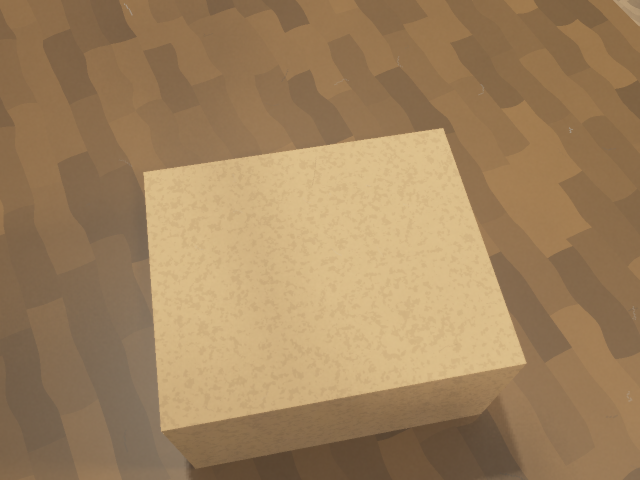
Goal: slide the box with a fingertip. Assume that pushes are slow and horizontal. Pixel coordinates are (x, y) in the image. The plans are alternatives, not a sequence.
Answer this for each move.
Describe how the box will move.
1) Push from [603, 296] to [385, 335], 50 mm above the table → It slides, and turns clockwise by about 20° (seen from above).
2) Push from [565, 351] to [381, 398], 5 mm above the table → It slides, and turns clockwise by about 25° (seen from above).
